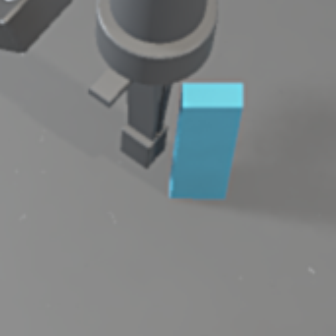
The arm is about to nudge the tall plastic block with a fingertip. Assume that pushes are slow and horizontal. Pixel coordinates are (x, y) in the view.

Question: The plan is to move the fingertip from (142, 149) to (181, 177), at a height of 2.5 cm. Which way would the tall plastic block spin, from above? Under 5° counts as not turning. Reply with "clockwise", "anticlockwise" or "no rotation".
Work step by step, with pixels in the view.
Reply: In the view, it goes mostly right.
The center of mass is at (204, 143). Projected to the push's height, it's at (200, 166).
The push's line passes below the center of mass.
Pushing right, below the center of mass, turns it counterclockwise.
Answer: anticlockwise
